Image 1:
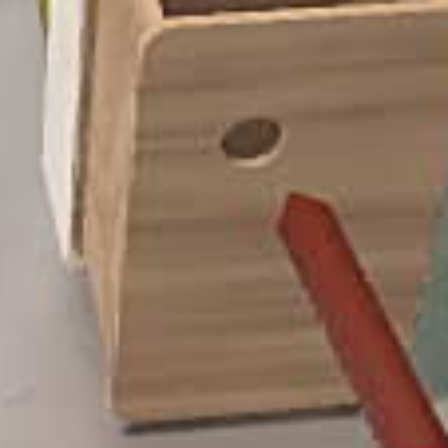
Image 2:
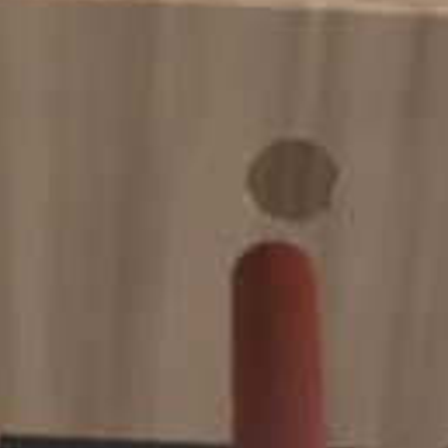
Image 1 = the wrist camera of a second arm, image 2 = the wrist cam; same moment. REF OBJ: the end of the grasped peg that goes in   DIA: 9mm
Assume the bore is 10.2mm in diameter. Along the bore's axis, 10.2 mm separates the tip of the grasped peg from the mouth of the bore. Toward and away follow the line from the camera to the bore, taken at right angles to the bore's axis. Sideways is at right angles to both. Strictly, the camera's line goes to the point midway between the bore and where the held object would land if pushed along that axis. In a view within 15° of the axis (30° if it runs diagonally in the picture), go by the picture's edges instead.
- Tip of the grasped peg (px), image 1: (293, 196)
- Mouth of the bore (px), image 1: (252, 142)
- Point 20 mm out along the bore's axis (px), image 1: (287, 234)
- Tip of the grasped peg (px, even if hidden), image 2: (271, 254)
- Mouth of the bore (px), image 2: (291, 183)
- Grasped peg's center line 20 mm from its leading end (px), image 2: (276, 351)
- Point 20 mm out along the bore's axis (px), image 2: (300, 259)
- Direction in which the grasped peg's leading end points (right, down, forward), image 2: [0.02, -0.65, 0.76]
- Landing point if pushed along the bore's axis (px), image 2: (268, 215)
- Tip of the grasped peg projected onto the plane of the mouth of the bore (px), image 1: (275, 151)

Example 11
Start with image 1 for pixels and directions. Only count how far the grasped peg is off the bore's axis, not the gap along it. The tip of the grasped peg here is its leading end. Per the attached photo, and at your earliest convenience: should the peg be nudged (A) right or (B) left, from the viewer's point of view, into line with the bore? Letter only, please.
B

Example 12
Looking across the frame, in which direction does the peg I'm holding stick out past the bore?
To the right.

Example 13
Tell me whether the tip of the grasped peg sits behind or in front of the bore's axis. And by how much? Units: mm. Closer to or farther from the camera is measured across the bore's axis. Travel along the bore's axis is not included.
3.5 mm behind

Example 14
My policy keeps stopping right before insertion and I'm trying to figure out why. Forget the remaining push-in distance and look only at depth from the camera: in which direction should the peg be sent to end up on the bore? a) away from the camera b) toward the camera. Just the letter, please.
b

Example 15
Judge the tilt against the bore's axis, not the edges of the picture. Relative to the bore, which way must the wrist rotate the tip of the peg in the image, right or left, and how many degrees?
Right, 4 degrees

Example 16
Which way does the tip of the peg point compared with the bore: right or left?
Left

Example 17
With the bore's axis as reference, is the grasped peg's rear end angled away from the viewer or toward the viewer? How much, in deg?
2 degrees away

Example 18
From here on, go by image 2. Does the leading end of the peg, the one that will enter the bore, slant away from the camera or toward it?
toward

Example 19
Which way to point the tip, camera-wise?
Away from the camera.
